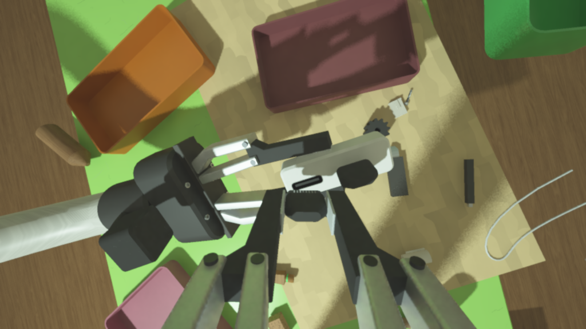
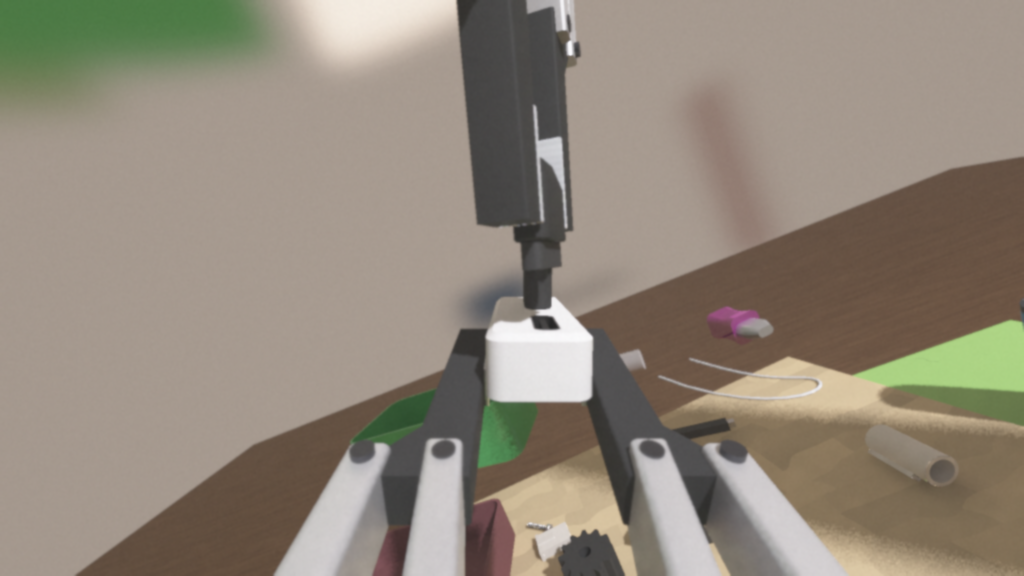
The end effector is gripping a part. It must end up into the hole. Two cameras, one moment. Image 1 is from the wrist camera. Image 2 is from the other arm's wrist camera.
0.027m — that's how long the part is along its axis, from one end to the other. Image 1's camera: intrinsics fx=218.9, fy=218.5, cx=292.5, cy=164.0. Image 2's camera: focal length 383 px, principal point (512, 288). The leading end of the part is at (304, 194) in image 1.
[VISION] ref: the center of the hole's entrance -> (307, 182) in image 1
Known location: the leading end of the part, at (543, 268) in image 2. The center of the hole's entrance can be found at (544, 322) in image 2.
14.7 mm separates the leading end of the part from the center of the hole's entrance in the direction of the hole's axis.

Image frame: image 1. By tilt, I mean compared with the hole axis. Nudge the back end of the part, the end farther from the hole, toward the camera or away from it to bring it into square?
Away from it
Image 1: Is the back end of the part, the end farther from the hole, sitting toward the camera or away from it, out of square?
Toward the camera
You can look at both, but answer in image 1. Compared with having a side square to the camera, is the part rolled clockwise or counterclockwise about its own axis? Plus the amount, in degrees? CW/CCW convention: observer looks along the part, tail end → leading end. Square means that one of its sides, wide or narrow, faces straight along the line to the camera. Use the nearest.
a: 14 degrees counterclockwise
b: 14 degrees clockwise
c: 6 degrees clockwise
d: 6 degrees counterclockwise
c
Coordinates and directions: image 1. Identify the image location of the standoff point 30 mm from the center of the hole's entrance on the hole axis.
(309, 207)
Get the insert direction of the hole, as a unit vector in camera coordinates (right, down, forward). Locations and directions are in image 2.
[0.00, 1.00, 0.09]
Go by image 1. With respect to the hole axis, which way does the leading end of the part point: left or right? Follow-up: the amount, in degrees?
Left, 1 degree
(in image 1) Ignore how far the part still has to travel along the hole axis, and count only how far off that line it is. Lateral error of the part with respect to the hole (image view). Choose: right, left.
Left
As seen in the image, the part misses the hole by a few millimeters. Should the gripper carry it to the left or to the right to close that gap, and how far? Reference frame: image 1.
To the right, 2.3 mm
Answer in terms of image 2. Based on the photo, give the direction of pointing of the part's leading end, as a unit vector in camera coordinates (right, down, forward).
[0.07, 1.00, 0.06]
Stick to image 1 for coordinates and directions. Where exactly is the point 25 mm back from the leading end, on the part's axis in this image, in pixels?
(306, 214)
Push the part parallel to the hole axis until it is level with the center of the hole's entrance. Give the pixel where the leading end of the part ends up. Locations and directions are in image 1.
(303, 183)
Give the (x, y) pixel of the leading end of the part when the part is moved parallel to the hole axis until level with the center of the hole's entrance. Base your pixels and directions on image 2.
(543, 323)
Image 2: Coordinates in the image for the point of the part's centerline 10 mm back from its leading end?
(541, 230)
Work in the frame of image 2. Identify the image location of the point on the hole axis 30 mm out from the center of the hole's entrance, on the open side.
(545, 210)
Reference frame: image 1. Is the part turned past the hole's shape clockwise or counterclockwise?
clockwise
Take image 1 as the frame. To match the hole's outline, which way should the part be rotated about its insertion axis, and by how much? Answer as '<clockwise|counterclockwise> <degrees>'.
counterclockwise 20
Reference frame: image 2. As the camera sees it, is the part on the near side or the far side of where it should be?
the near side
